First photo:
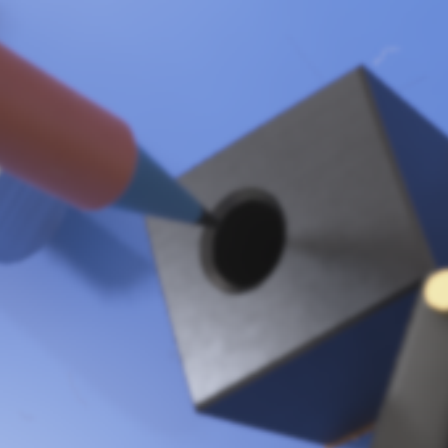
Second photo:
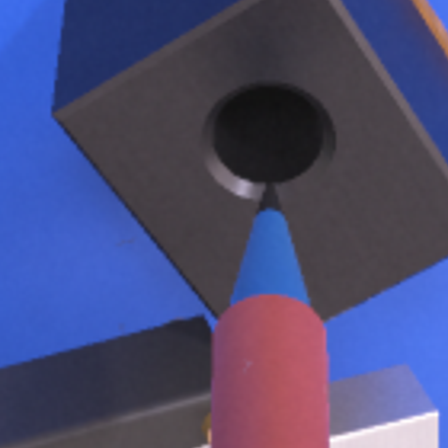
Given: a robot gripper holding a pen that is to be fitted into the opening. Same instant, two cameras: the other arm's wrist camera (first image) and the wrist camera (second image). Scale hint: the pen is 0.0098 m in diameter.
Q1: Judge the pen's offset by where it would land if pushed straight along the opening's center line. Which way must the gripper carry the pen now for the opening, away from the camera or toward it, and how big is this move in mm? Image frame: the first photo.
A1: Away from the camera, 1 mm.
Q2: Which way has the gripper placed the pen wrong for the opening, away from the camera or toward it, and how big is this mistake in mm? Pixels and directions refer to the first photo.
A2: Toward the camera, 1 mm.
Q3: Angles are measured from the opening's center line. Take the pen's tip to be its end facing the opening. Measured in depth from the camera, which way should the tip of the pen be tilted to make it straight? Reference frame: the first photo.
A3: Toward the camera
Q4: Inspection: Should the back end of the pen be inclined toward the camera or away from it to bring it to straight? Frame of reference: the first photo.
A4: The back end should be inclined 3° away from the camera.
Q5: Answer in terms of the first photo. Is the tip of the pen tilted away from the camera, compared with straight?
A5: Yes
